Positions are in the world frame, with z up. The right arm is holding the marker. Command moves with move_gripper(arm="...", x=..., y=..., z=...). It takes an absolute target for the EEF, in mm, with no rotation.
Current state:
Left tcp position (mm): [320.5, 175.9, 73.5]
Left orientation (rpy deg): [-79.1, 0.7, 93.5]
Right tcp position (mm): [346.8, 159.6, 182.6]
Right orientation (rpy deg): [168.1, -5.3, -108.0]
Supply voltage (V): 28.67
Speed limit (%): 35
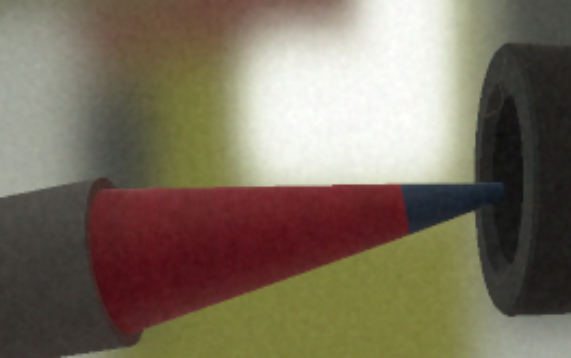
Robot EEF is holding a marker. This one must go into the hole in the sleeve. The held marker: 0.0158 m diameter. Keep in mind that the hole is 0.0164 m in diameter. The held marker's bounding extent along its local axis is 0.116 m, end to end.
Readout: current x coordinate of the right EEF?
346.8
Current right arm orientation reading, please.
[168.1, -5.3, -108.0]
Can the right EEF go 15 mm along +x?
move_gripper(arm="right", x=361.8, y=159.6, z=182.6)
